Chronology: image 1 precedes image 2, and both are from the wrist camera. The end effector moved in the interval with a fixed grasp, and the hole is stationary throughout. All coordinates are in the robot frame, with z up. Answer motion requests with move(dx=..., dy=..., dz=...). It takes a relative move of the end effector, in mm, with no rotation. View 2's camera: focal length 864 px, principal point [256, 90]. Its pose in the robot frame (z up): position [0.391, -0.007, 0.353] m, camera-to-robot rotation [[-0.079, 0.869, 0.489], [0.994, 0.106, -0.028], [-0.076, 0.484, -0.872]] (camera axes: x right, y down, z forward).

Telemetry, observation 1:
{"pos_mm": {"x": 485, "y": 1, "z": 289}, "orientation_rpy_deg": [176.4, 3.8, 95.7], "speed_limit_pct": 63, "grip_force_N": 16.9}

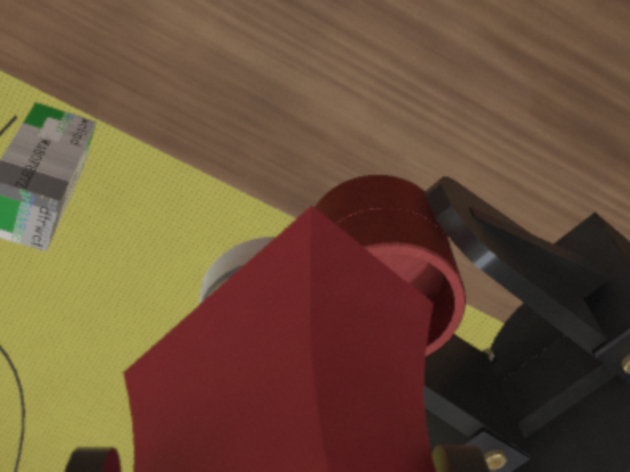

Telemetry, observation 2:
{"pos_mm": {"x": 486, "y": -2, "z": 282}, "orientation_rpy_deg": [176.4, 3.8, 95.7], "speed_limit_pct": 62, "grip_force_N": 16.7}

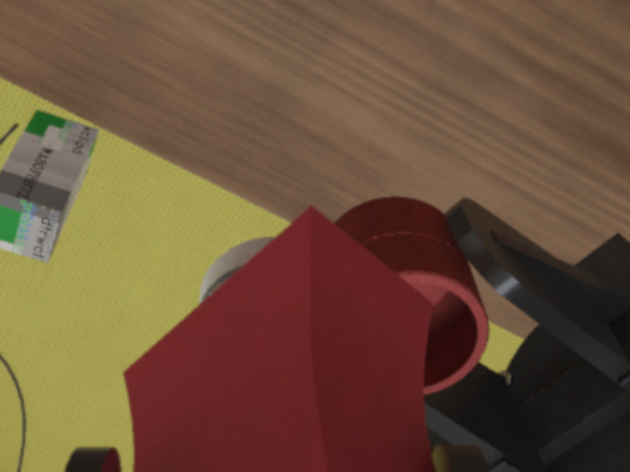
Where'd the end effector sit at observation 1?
{"x": 485, "y": 1, "z": 289}
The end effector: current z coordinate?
282 mm
